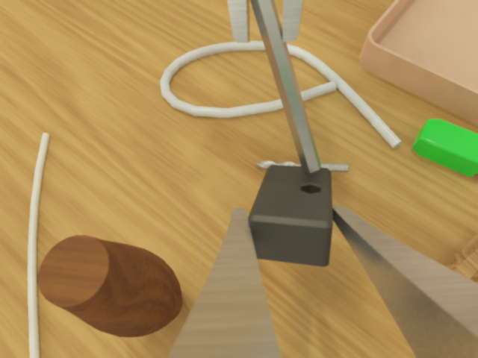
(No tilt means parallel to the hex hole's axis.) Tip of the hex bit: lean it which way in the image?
Left

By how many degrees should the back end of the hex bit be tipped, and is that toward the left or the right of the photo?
18°, toward the right.

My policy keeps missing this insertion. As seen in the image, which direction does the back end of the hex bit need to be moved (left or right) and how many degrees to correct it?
Right, 18 degrees

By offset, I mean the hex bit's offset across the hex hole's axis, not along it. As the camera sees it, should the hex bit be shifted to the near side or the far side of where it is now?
the near side

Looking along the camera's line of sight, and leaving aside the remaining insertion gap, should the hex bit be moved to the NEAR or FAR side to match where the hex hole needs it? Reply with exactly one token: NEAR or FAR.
NEAR

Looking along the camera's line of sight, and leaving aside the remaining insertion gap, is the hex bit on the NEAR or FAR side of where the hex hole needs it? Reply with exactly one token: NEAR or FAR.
FAR

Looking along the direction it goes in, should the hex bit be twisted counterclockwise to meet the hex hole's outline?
Yes.

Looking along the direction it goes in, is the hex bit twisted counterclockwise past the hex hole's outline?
No.

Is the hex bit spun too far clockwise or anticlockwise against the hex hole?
clockwise
